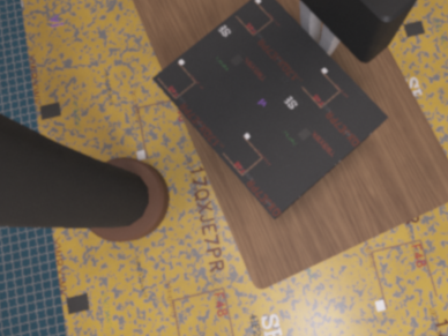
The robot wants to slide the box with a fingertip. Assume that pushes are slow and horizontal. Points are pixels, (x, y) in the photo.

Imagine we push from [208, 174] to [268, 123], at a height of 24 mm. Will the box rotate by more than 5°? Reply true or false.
false
